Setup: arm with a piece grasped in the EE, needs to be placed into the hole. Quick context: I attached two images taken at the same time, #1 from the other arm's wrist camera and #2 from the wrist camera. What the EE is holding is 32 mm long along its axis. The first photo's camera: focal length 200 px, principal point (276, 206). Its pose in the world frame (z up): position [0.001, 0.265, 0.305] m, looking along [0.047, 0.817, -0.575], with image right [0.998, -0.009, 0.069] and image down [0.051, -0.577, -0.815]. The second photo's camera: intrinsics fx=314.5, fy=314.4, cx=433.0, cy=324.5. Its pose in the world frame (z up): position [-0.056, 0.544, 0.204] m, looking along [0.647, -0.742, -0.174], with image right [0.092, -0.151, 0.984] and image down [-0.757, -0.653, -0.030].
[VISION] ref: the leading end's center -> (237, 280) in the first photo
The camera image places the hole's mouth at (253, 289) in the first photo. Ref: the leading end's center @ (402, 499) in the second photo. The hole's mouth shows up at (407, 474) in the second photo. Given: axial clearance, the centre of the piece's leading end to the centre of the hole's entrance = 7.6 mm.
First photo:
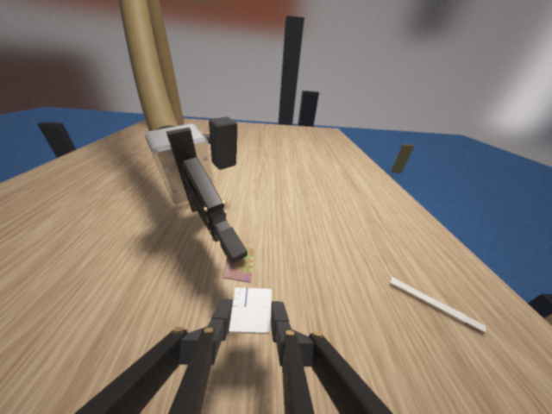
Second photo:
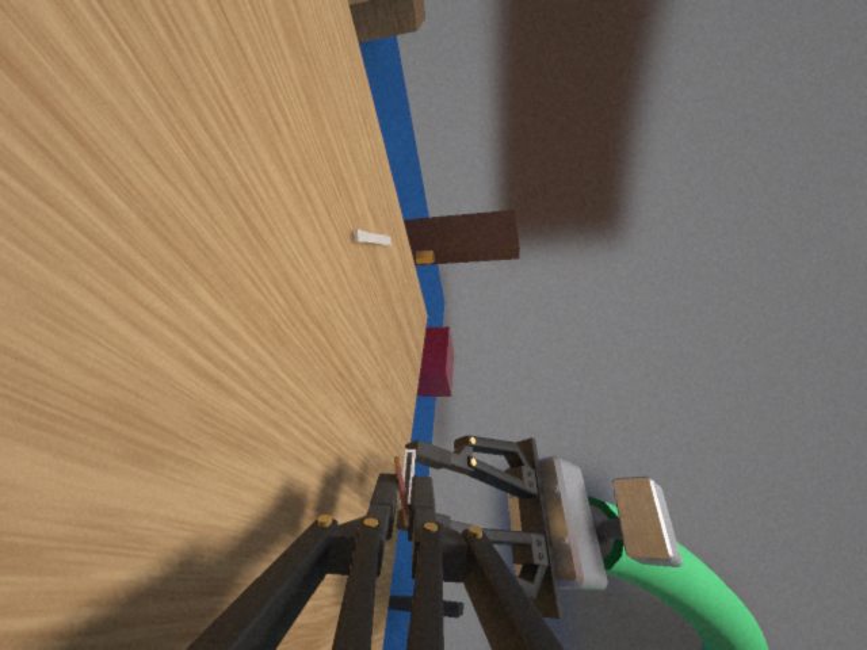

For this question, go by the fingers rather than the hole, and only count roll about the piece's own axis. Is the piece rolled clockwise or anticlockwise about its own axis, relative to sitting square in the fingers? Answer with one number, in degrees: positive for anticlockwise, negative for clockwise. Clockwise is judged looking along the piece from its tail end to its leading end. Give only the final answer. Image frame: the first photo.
19
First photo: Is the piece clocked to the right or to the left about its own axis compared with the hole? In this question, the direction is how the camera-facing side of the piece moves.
right
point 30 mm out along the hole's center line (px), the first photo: (256, 255)
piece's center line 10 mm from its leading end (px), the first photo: (238, 268)
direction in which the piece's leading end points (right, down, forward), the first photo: [-0.01, 0.75, -0.67]
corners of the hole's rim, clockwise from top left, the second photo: (407, 451), (412, 452), (408, 499), (402, 499)
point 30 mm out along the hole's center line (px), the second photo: (408, 457)
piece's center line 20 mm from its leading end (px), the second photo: (402, 490)
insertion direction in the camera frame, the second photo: [-0.07, 0.64, 0.76]
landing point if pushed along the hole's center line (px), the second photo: (402, 502)
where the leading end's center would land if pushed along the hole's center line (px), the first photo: (235, 289)
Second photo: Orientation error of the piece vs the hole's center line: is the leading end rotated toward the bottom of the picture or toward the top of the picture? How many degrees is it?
0 degrees
